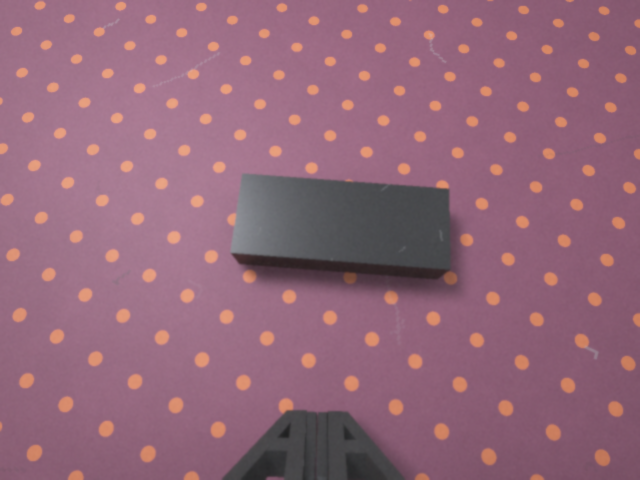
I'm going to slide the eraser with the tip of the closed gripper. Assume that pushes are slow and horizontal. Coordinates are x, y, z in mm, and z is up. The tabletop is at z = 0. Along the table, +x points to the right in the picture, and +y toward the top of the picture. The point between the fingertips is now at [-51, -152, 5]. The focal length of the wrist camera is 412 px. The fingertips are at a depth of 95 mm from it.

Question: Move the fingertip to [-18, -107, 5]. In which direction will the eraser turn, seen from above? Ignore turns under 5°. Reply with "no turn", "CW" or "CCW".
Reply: CCW

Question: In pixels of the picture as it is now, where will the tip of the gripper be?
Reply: [440, 232]

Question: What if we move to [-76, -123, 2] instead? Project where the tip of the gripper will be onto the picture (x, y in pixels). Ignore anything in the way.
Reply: [219, 294]

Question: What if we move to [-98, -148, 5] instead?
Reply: [112, 401]

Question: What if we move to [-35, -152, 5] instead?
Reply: [384, 418]
